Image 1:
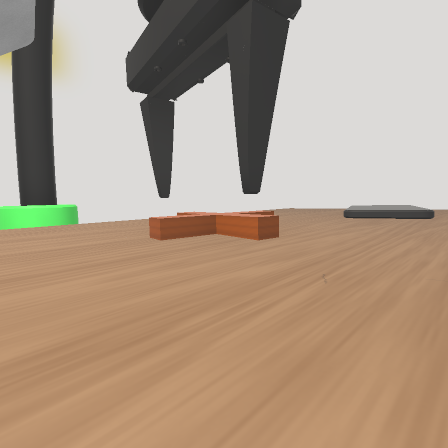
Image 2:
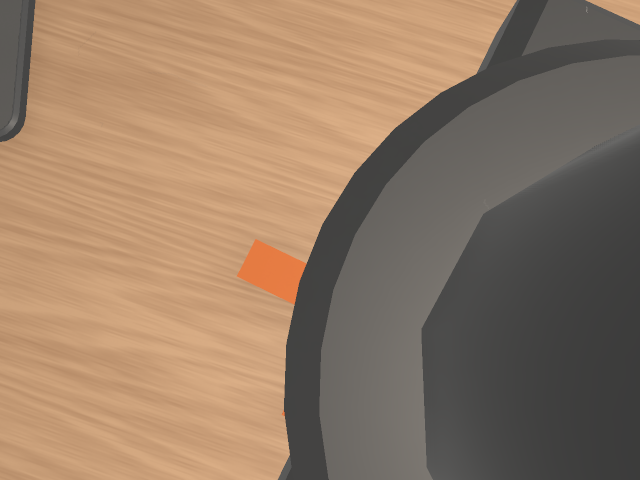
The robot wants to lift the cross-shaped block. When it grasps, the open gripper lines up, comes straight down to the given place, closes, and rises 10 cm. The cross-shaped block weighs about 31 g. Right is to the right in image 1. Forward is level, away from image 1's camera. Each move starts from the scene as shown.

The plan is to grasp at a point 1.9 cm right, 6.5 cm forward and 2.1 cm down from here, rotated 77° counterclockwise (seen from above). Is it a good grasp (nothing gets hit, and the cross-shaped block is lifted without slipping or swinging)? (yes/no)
no

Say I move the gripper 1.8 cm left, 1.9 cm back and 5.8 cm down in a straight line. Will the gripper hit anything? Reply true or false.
true

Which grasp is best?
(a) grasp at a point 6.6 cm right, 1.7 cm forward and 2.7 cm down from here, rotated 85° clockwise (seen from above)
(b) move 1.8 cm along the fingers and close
(b)

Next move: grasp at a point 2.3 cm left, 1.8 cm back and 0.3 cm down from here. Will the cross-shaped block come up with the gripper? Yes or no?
No

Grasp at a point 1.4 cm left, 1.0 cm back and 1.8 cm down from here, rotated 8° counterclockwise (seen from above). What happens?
It's held firmly, and lifts cleanly.

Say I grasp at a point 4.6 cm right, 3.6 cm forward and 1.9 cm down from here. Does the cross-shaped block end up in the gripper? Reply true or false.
true

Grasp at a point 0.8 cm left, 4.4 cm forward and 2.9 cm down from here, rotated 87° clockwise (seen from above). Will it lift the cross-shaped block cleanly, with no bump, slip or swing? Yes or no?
No
